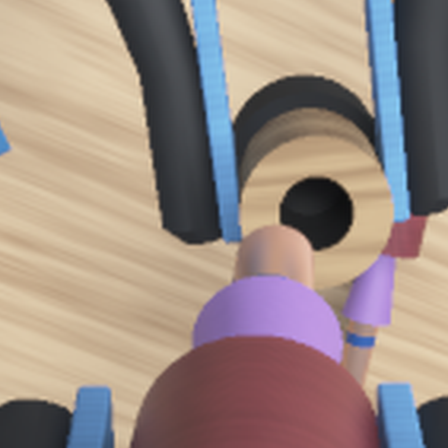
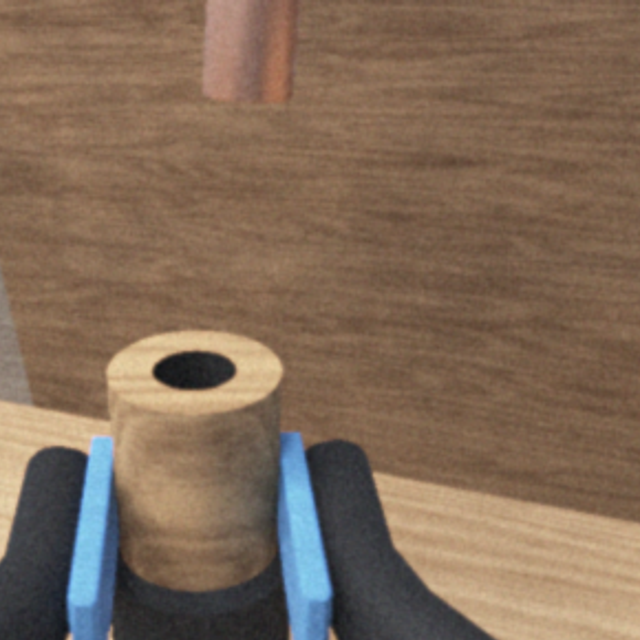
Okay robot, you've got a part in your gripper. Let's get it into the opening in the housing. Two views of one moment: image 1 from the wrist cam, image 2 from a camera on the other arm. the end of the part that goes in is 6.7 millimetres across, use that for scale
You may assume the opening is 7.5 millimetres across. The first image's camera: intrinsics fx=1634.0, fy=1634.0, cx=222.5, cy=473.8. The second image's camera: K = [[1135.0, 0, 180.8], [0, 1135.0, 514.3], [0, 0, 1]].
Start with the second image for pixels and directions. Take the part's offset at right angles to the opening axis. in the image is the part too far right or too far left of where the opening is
too far right
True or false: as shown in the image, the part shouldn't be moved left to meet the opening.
False
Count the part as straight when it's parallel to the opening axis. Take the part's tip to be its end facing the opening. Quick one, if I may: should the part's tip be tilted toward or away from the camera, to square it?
Away
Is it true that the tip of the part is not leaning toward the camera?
No
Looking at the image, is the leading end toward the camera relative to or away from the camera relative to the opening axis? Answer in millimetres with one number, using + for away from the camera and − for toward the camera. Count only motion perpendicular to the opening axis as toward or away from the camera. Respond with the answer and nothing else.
-1.3
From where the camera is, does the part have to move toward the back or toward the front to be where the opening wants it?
back
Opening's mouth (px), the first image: (316, 213)
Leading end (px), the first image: (275, 260)
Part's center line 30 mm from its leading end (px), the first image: (259, 420)
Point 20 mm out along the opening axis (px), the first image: (326, 260)
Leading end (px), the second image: (247, 96)
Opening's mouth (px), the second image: (194, 370)
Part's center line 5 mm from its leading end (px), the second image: (252, 23)
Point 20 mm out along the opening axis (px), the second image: (188, 139)
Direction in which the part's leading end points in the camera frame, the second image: [-0.04, 0.88, 0.47]
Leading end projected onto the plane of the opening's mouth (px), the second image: (246, 376)
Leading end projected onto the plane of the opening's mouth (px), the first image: (270, 205)
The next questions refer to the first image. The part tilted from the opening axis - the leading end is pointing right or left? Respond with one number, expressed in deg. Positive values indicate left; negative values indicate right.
-3
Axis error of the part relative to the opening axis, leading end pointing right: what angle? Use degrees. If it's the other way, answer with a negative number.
3
